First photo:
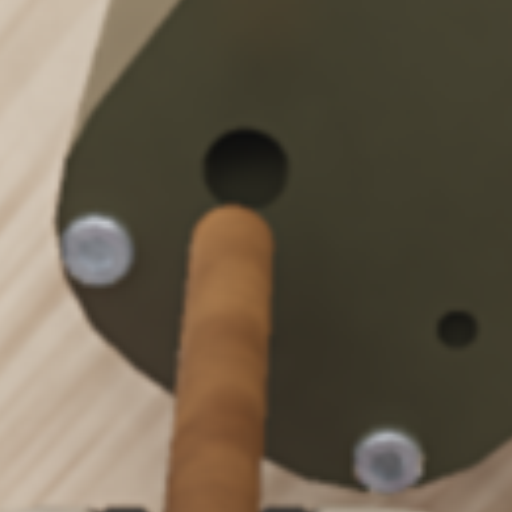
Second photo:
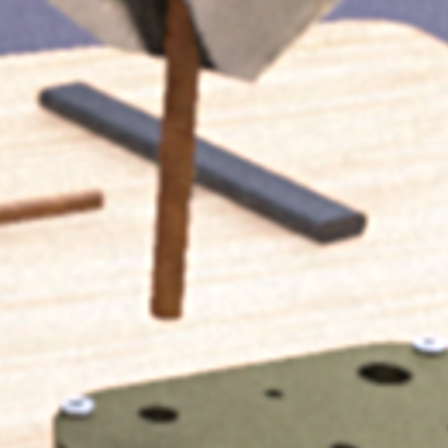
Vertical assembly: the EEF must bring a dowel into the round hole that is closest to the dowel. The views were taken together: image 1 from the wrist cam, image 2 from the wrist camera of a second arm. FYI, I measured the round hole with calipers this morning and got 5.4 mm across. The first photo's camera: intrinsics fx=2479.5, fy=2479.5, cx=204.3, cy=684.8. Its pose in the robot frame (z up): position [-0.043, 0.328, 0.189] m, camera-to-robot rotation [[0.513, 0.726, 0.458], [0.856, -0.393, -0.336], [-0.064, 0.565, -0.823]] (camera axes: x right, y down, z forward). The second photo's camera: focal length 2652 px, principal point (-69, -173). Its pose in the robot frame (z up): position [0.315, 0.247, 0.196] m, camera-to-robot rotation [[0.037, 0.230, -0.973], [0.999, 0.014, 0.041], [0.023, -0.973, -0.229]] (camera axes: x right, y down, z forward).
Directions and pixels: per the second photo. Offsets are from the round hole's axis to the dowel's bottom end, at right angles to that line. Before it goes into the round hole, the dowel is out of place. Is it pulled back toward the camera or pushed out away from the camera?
Pushed out
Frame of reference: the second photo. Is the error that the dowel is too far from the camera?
Yes
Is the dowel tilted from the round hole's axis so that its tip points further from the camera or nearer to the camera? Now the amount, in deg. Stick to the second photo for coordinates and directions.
0.5° further
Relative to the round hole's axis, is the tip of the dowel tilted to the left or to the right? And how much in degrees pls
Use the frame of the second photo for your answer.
1.1° left
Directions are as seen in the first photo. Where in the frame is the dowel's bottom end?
(232, 244)
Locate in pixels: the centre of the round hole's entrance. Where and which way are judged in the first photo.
(245, 169)
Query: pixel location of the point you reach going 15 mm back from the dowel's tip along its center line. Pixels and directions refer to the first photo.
(222, 367)
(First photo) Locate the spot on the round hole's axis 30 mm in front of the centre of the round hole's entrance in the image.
(216, 401)
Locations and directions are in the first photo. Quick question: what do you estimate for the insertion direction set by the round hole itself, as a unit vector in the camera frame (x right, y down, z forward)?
[0.06, -0.56, 0.82]
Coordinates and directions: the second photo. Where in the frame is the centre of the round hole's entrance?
(158, 414)
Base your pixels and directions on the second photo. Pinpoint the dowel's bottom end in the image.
(165, 314)
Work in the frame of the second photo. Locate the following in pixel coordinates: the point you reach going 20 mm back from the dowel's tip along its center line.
(176, 166)
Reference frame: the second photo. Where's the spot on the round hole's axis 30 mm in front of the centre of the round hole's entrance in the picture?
(169, 192)
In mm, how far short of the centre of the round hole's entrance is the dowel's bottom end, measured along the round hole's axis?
13.2 mm
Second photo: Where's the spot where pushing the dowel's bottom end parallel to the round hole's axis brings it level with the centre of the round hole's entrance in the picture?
(161, 411)
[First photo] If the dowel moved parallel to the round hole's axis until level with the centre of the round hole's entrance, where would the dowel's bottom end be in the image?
(244, 153)
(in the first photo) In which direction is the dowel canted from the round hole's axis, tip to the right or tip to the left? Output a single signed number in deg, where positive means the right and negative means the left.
-1.2
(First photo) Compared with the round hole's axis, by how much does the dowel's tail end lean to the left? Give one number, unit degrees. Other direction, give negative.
-1.2
